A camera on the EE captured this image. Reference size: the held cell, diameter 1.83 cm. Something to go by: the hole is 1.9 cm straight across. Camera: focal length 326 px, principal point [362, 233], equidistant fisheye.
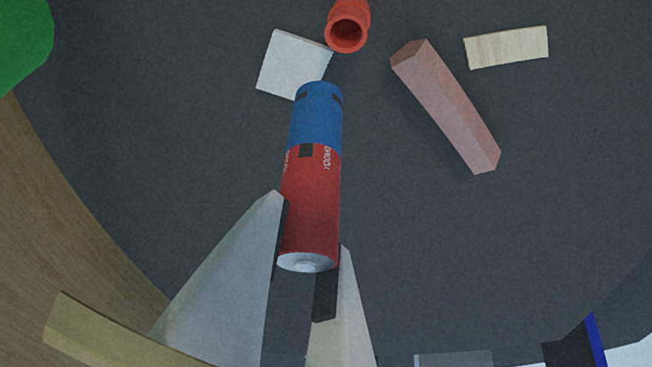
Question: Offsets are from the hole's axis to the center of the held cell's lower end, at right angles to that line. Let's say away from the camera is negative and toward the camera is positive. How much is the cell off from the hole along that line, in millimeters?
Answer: -4.1 mm
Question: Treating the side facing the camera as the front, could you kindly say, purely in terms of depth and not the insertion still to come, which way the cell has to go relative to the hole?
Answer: Toward the front
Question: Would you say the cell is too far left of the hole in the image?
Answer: Yes
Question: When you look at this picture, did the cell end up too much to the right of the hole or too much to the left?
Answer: left
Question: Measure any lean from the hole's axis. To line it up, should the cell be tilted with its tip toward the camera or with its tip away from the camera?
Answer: Tilt it 14° with its tip away from the camera.
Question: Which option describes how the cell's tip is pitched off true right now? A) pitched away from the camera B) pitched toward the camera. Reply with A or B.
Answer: B
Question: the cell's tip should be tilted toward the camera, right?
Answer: no
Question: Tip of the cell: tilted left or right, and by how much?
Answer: Left by 5°
